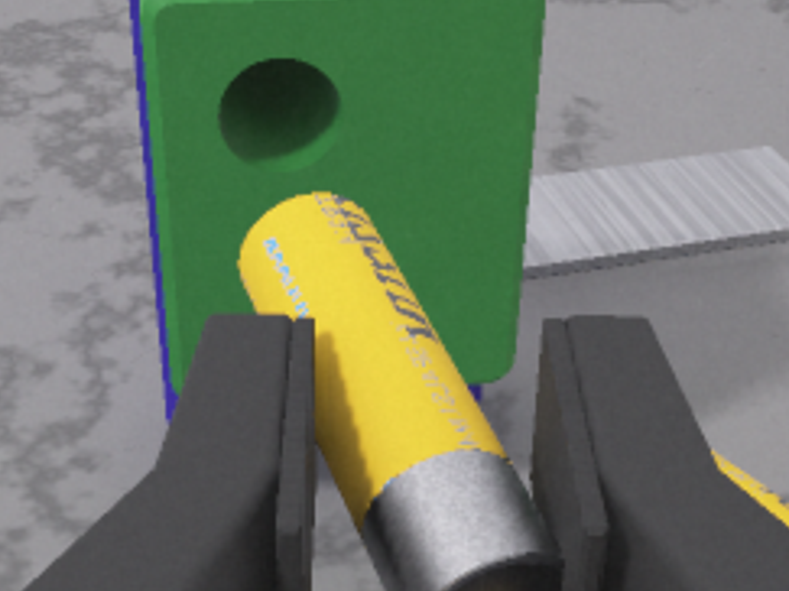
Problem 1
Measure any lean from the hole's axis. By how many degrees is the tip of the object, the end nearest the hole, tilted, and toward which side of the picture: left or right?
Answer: 11.0° to the left

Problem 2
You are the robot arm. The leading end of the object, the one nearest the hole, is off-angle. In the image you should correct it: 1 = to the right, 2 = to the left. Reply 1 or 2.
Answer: 1

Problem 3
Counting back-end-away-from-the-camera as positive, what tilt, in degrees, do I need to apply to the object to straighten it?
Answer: -7.9 degrees
